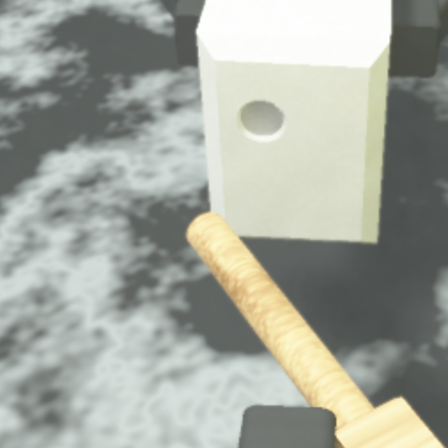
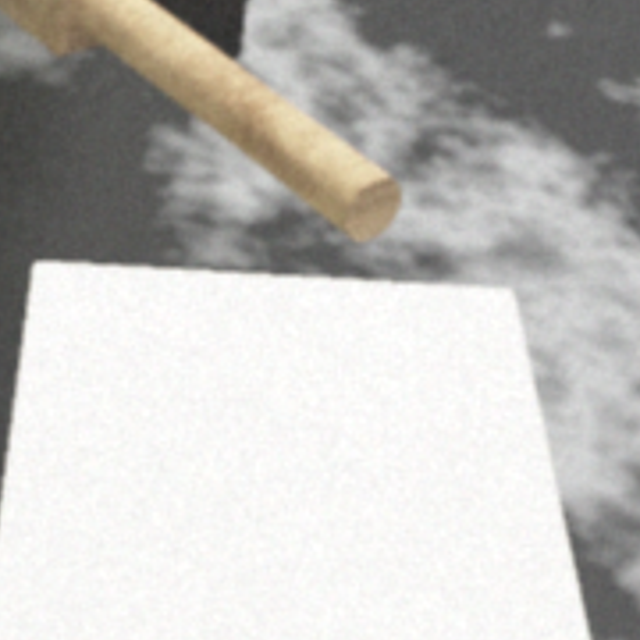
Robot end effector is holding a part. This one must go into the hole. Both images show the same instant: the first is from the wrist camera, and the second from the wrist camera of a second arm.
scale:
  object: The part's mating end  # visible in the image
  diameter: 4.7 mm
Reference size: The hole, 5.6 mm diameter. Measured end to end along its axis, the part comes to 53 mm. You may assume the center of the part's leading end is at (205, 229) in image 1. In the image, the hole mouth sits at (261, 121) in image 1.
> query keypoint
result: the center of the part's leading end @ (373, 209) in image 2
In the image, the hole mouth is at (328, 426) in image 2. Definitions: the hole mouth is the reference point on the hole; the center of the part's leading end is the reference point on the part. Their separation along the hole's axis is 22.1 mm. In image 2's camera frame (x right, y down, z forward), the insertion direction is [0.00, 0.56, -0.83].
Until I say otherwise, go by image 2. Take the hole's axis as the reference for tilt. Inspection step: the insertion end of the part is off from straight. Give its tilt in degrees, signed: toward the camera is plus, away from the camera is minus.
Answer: -6.8°

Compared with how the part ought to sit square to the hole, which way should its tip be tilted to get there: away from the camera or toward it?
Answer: Toward it

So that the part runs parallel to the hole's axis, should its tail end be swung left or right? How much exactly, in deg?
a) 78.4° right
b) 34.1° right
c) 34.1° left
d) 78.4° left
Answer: b

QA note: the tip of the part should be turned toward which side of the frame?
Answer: Left
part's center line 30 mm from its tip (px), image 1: (346, 413)
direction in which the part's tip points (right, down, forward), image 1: [-0.55, -0.55, 0.63]
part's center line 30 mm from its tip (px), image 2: (125, 21)
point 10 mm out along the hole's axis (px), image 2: (320, 319)
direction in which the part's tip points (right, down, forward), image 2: [0.57, 0.48, -0.67]
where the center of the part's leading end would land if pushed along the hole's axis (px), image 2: (400, 425)
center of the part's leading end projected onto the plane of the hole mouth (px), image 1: (231, 117)

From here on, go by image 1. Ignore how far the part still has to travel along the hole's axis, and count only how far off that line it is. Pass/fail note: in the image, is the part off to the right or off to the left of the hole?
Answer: Off to the left

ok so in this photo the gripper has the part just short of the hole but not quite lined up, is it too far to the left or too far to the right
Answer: too far to the left
